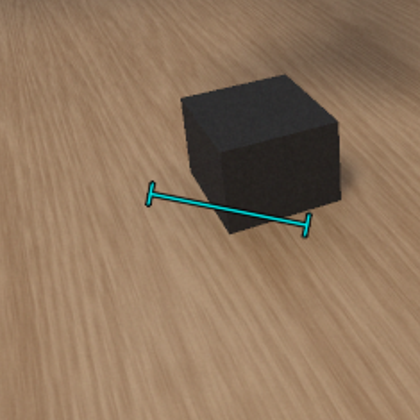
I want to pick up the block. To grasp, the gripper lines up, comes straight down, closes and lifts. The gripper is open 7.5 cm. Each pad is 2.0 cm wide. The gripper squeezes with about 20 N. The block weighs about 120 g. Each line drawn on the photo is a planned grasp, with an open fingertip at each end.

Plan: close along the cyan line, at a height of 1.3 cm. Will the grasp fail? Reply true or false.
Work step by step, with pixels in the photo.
Open fingertips: (150, 193) and (306, 225)
Way in: clear.
The fingers overlap it by 2.8 cm from their tips.
They only catch its edge, so the first finger pushes it aside.
Answer: true
